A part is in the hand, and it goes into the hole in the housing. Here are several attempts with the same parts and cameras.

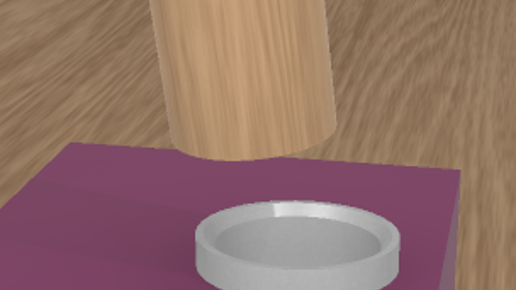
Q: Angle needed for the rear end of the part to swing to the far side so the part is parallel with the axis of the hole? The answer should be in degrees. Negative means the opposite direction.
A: +3
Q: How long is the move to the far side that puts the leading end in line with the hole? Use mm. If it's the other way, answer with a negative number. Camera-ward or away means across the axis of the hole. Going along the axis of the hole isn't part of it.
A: -1.4
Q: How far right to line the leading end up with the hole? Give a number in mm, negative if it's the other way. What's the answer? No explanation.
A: +7.8
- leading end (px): (254, 130)
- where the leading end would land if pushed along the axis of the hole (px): (255, 229)

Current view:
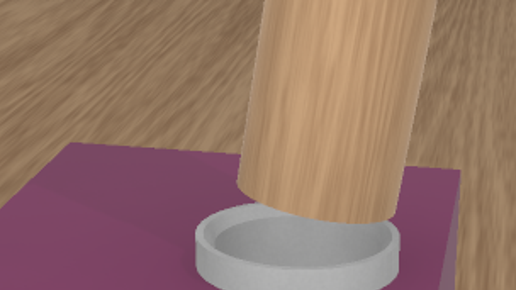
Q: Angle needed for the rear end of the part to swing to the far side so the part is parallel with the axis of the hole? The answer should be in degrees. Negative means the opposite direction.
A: -2
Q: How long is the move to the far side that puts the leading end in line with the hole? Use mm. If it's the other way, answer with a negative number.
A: -2.8
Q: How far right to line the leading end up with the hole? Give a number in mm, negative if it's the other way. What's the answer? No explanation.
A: -3.3
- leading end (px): (316, 196)
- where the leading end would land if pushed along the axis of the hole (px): (316, 228)

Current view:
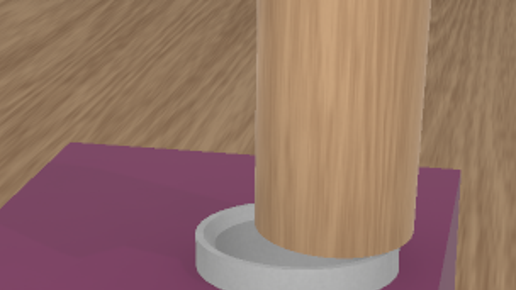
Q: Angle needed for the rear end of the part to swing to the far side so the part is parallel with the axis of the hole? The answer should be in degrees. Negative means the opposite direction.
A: +5
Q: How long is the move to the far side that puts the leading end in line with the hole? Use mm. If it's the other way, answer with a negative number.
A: -1.5
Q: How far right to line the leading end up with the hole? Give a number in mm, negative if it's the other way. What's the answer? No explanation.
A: -6.5
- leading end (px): (334, 224)
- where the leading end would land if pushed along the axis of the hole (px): (334, 231)
